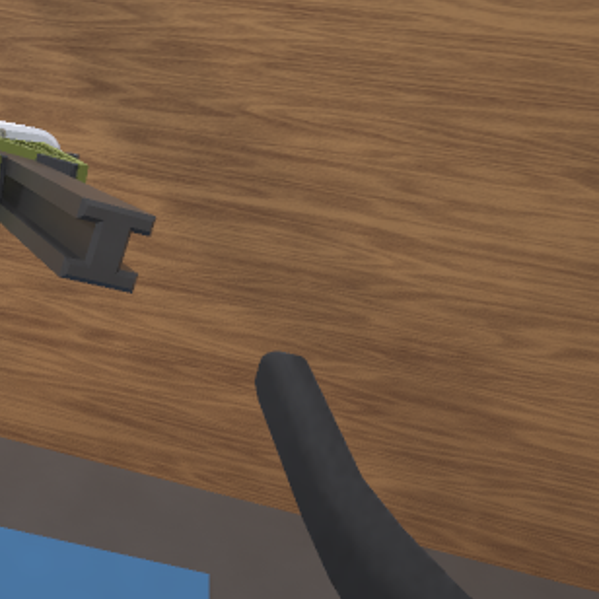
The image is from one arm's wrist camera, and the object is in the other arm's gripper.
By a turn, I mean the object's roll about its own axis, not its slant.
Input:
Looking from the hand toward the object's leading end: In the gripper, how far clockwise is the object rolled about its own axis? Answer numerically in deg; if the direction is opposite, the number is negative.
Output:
-8
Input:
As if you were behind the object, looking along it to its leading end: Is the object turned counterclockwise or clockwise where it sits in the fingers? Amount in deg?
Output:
counterclockwise, 8°
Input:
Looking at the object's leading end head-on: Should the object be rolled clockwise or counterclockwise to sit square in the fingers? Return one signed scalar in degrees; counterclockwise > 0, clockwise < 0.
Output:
8
